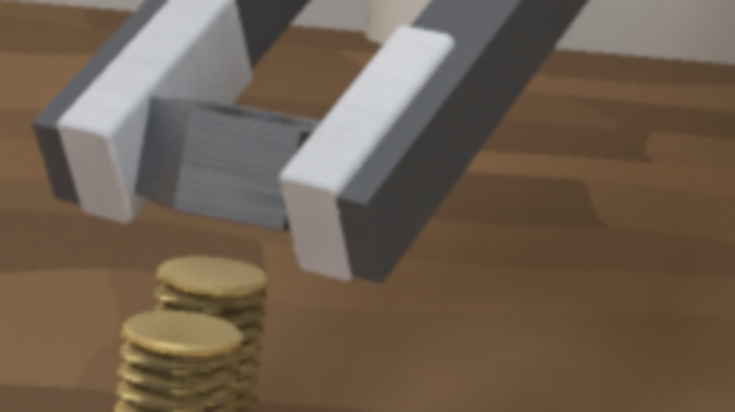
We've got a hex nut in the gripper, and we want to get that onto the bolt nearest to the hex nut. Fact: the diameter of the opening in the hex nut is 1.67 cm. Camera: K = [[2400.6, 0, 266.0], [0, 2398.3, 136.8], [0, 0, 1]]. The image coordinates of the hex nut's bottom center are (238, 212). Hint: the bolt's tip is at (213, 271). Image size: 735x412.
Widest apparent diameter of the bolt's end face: 104 px
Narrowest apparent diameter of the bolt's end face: 28 px
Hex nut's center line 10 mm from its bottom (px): (250, 141)
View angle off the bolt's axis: 74°
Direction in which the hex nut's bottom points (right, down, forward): [-0.17, 0.98, 0.08]
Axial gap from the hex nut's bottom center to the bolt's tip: 9.1 mm
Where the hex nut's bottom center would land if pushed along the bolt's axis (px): (232, 276)
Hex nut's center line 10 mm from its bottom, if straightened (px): (245, 142)

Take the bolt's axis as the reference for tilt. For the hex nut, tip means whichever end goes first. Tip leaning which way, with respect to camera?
Toward the camera.

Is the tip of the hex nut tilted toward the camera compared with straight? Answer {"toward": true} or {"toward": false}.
{"toward": true}

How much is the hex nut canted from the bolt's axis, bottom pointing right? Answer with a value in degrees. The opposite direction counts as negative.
-4

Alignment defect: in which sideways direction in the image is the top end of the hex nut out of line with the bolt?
Right
